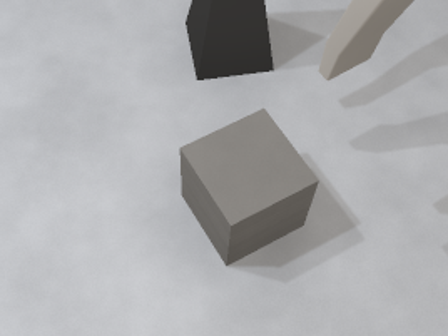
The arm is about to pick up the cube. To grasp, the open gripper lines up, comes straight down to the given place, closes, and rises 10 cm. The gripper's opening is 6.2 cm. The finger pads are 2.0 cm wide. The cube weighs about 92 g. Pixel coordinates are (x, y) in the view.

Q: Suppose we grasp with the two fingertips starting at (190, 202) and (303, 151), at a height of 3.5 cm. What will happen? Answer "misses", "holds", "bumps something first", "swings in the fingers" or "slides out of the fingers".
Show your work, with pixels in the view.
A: Way in: clear.
The fingers overlap it by 1.2 cm from their tips.
Width at the pads: 4.6 cm
Once gripped, the pads press on it head-on.
Weight: about 92 g
Center of mass: (244, 188), 0.0 cm horizontally from the middle of where it's gripped
The pads can hold that.
Answer: holds
